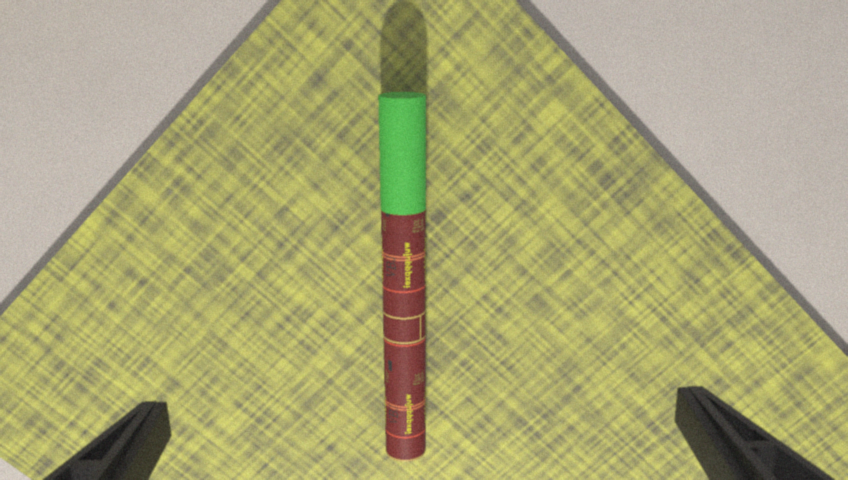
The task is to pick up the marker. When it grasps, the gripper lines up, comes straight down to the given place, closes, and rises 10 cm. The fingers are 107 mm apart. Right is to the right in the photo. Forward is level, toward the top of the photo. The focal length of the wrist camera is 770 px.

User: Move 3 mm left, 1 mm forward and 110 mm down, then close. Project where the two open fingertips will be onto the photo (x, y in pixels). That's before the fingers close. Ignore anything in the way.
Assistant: (254, 243) and (563, 234)

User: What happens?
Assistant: The fingers miss it, and close on air.

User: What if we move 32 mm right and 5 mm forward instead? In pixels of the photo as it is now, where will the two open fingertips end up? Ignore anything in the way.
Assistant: (323, 396) and (830, 382)
